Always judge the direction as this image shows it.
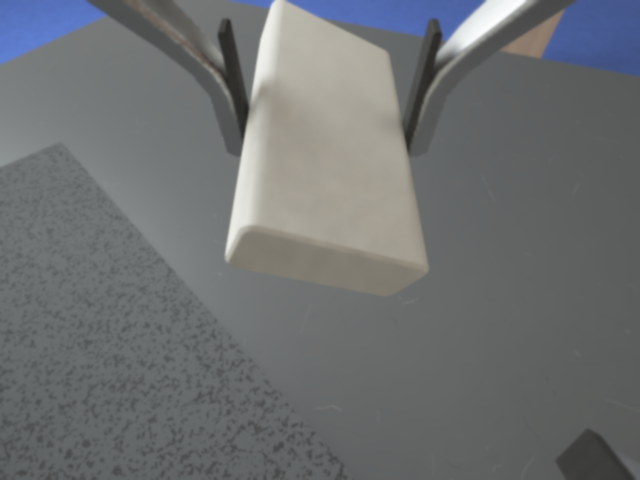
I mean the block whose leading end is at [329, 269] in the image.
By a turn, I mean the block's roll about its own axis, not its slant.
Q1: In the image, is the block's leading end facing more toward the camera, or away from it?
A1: toward

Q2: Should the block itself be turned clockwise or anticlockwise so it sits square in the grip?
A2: anticlockwise
